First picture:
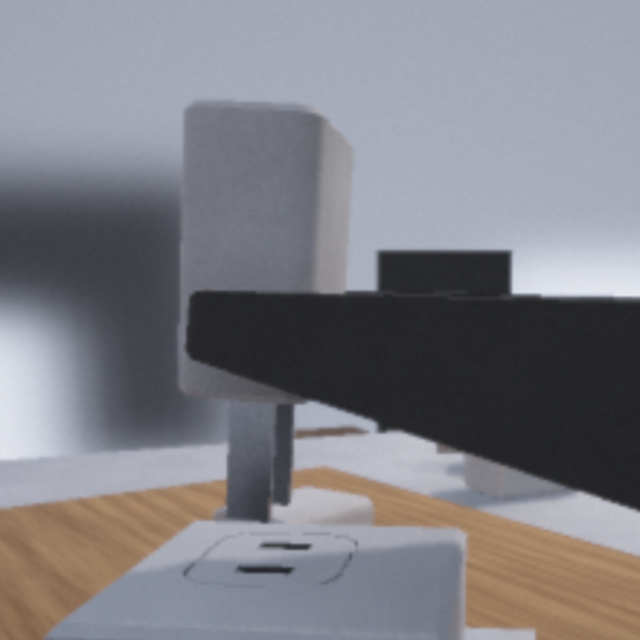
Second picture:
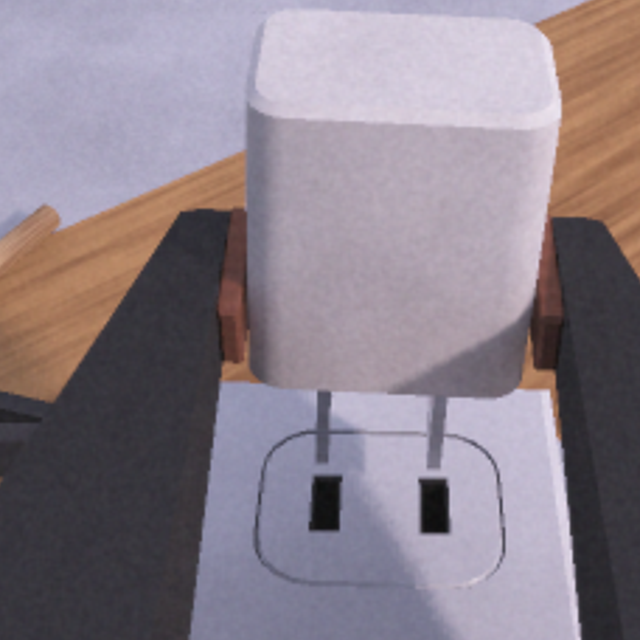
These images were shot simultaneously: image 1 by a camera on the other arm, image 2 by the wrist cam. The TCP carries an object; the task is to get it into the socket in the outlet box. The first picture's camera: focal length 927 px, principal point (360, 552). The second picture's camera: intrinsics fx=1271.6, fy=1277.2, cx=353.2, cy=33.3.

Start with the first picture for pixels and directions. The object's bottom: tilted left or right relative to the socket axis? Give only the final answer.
left
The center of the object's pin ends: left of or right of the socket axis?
left
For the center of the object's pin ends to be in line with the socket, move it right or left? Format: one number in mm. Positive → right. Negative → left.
+2
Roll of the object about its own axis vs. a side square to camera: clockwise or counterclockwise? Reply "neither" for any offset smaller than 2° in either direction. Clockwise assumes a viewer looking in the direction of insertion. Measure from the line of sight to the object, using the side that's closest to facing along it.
clockwise
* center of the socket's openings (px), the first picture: (275, 557)
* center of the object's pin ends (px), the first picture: (259, 512)
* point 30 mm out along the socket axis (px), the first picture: (267, 354)
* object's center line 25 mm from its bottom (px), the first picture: (267, 340)
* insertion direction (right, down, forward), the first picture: [0.01, 0.96, 0.28]
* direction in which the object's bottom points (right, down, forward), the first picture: [-0.07, 0.96, 0.26]
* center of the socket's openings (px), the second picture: (380, 504)
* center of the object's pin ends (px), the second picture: (377, 446)
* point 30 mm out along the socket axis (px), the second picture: (384, 300)
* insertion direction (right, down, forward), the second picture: [-0.01, 0.89, 0.46]
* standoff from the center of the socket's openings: 7 mm
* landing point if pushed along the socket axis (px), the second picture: (377, 490)
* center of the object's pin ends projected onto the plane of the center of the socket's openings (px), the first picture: (261, 557)
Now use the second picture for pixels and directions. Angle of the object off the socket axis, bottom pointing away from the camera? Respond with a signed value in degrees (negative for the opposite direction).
+4
